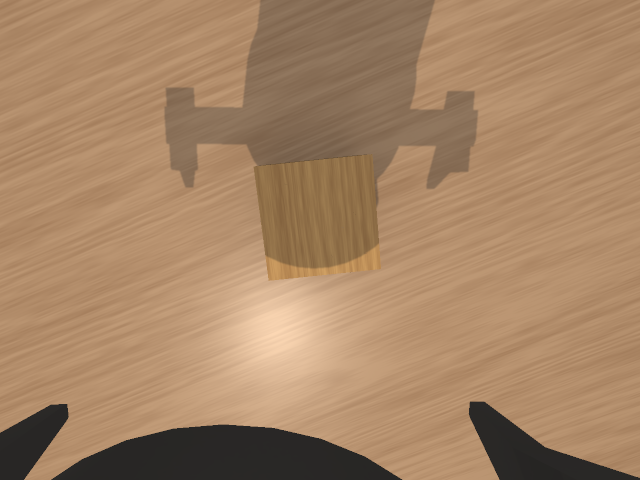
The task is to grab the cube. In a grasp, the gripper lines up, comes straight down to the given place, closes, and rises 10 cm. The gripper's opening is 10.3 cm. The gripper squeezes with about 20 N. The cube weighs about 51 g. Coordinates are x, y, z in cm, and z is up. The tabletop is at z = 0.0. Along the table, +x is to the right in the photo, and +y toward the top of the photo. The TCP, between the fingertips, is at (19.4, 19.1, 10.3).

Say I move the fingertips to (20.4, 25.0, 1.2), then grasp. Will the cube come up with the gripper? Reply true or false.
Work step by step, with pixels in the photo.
Open fingertips: (193, 165) and (424, 167)
Their height above the table: 1.2 cm
Way in: clear.
The fingers overlap it by 3.2 cm from their tips.
Width at the pads: 4.5 cm
Once gripped, the pads press on it head-on.
Weight: about 51 g
Center of mass: (318, 211), 2.1 cm horizontally from the middle of where it's gripped
The pads can hold that.
Answer: true

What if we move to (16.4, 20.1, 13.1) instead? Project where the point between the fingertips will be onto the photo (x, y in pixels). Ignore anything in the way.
(86, 455)
